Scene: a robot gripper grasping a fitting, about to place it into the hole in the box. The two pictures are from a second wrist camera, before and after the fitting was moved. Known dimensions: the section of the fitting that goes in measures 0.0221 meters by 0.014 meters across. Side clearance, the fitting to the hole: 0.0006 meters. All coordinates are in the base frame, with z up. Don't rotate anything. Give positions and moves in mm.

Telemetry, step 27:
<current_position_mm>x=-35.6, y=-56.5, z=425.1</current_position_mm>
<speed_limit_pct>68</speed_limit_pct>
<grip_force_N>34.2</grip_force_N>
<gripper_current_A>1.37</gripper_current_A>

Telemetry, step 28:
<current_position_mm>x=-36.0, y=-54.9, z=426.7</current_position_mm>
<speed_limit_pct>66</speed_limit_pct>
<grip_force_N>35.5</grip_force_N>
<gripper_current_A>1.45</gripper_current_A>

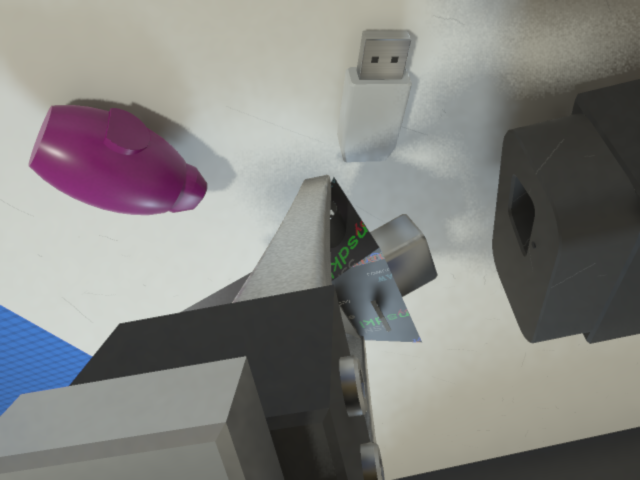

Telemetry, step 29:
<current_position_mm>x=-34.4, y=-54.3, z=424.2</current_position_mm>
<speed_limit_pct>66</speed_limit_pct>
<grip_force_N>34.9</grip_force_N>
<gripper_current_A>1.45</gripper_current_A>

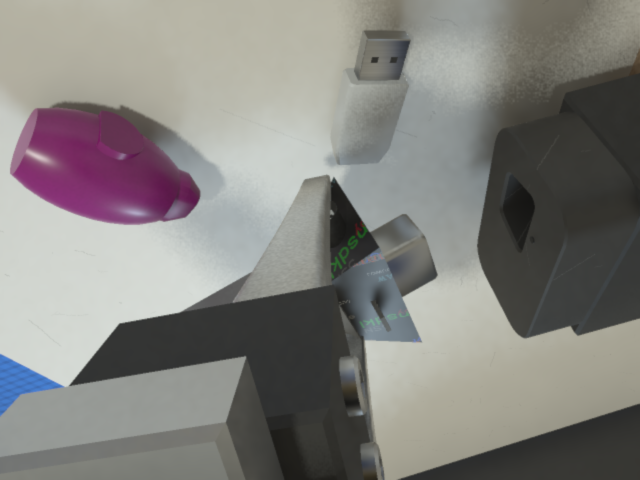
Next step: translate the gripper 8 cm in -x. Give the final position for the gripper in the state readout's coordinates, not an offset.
x=-114.4, y=-54.3, z=424.2

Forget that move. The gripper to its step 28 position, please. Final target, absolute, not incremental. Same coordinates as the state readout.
x=-36.0, y=-54.9, z=426.7
